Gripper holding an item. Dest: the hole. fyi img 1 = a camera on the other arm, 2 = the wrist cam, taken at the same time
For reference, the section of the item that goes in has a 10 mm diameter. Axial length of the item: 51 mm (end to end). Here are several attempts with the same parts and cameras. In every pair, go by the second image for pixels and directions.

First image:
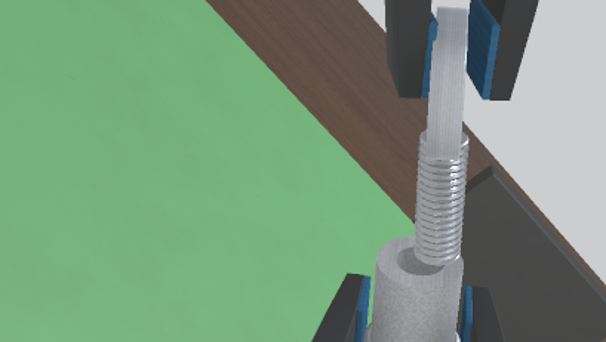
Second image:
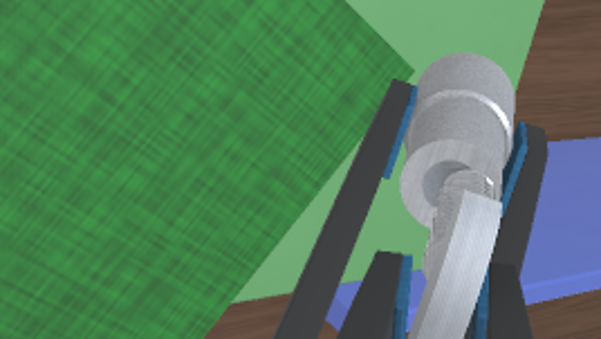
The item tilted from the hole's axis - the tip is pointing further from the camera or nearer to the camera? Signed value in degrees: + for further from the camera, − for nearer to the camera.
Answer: 0
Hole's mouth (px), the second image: [450, 186]
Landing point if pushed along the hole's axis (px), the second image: [469, 189]
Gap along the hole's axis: 1.8 mm

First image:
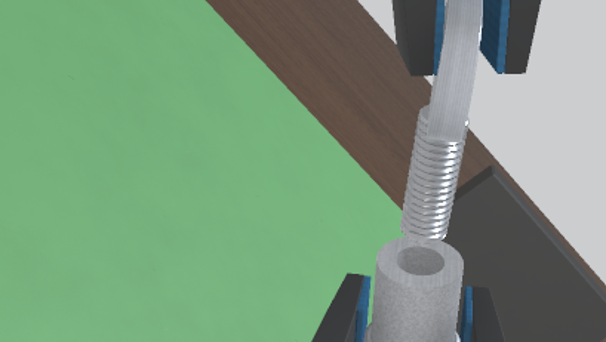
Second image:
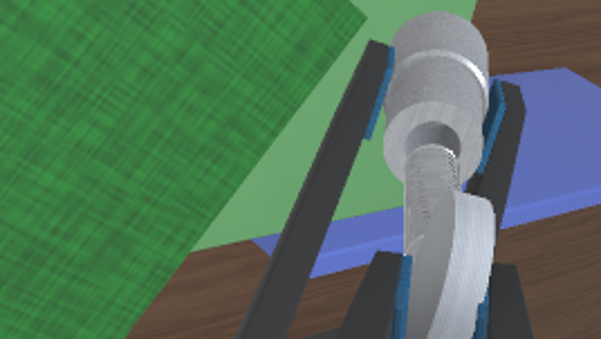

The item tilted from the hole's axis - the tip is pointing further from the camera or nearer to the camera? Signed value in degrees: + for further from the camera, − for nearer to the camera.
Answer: -4
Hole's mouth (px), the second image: [432, 147]
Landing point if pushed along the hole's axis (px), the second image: [432, 147]
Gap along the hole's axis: 7.6 mm

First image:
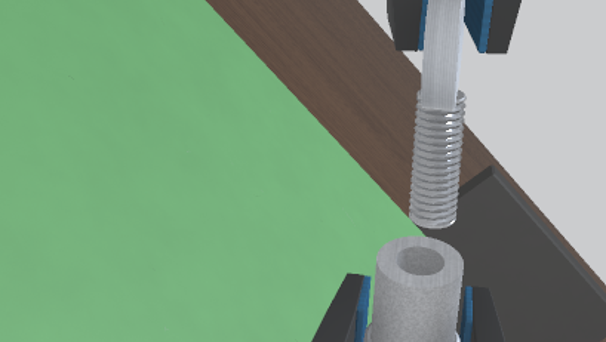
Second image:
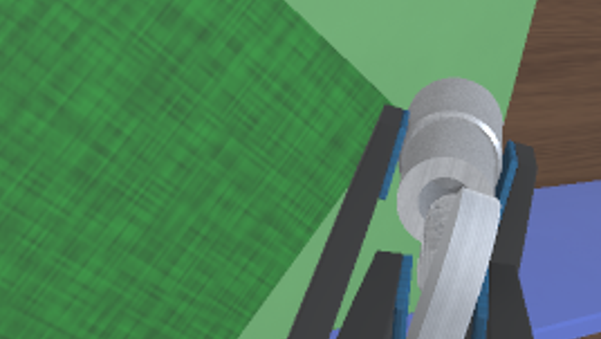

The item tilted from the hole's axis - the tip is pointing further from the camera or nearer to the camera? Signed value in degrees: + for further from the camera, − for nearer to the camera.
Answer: 5
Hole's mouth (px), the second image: [445, 203]
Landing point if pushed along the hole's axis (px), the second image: [455, 197]
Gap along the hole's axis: 9.6 mm

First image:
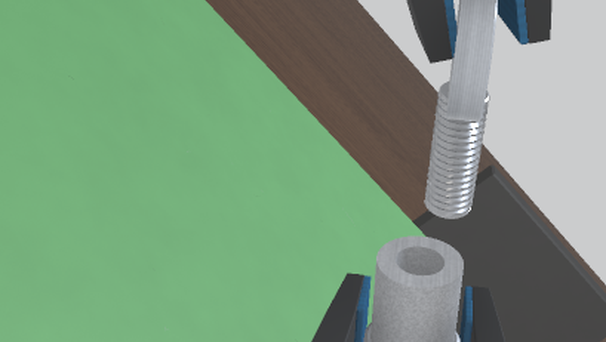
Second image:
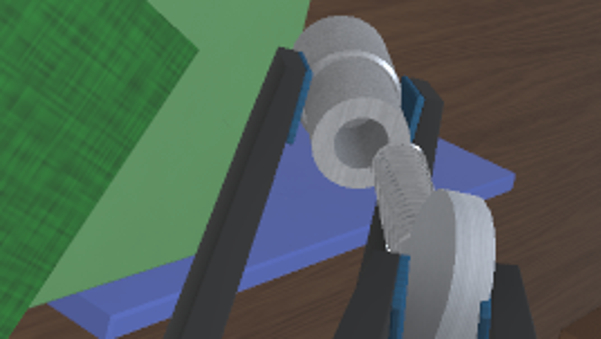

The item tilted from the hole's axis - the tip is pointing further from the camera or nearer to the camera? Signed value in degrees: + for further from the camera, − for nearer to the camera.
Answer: -7
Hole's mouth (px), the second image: [361, 143]
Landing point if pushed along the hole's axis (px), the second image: [388, 135]
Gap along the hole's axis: 12.5 mm

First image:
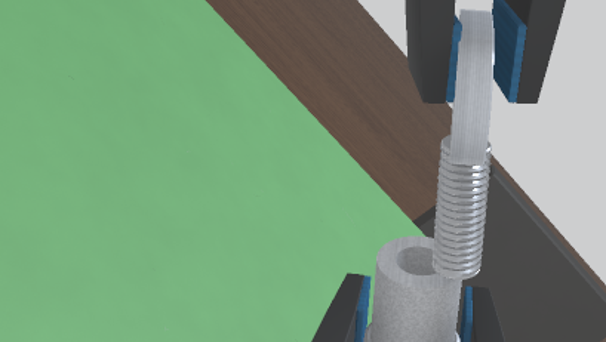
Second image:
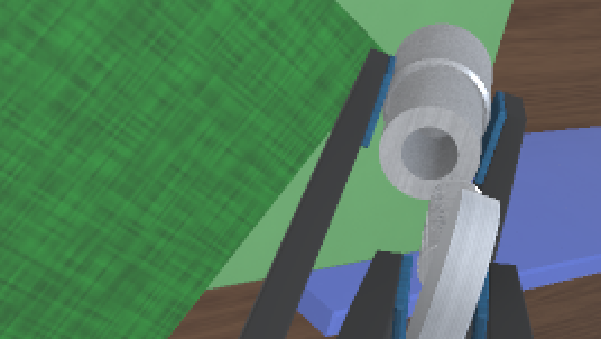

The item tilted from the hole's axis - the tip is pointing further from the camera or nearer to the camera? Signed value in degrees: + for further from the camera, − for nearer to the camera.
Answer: 3
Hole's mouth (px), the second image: [429, 153]
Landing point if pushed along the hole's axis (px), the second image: [457, 194]
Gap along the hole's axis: 3.5 mm
